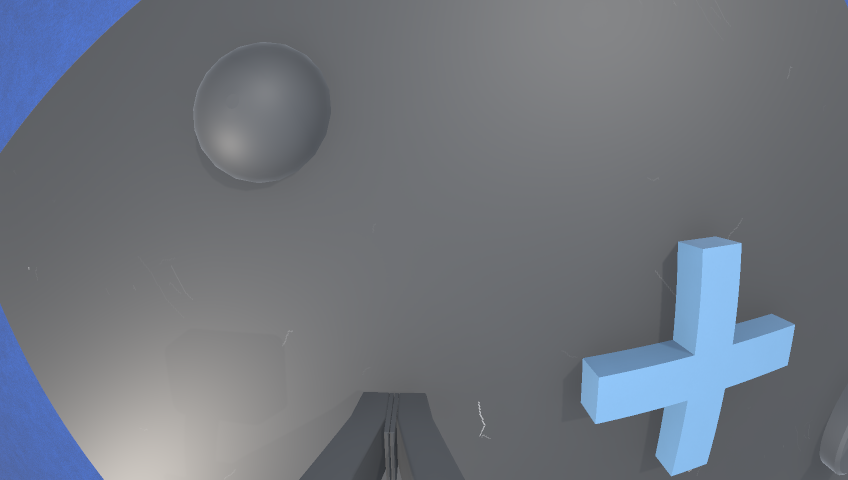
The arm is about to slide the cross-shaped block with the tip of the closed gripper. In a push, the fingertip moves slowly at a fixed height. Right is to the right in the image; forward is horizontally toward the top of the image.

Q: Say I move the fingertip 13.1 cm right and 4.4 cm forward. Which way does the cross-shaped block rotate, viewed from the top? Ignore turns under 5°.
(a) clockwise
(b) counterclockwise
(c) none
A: a

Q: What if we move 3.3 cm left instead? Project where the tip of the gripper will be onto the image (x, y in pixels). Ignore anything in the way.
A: (308, 411)

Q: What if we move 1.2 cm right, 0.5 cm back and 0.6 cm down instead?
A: (427, 420)
